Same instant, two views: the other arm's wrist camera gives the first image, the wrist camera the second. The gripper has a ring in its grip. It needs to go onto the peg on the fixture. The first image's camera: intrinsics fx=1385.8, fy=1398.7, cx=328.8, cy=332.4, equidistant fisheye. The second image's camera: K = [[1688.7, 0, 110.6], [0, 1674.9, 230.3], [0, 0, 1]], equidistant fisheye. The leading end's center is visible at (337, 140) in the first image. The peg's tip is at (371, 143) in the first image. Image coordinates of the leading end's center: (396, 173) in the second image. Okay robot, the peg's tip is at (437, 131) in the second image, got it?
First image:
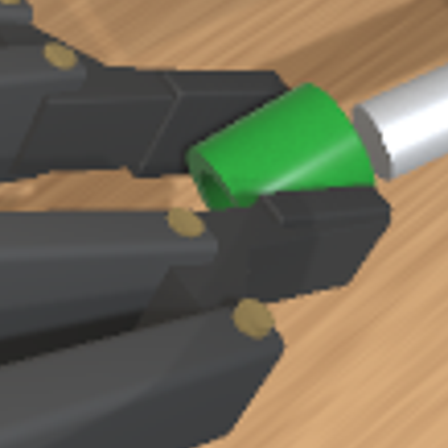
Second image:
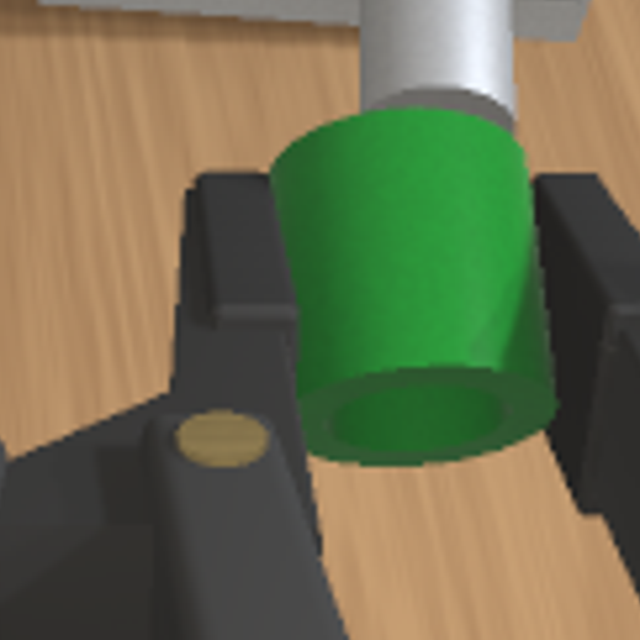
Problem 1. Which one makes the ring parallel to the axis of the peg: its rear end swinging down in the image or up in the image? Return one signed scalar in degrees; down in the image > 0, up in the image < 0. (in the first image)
-6
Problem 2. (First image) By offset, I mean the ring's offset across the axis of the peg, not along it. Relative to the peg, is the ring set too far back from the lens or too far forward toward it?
Too far back from the lens, 1.9 mm.
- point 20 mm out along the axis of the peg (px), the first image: (248, 201)
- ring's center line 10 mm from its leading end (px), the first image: (280, 175)
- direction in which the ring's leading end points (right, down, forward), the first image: [0.82, -0.52, 0.23]
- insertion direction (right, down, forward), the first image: [0.87, -0.43, 0.23]
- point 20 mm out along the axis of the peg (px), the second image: (438, 370)
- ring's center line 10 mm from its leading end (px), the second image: (407, 294)
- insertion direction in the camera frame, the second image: [0.09, -0.86, 0.50]
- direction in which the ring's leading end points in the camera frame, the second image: [0.00, -0.89, 0.47]
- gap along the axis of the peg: 3.9 mm
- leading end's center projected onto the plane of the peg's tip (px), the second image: (397, 130)
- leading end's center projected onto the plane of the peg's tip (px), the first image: (360, 130)
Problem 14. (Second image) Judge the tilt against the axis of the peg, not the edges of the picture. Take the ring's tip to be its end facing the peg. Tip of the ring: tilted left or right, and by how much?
Left by 5°
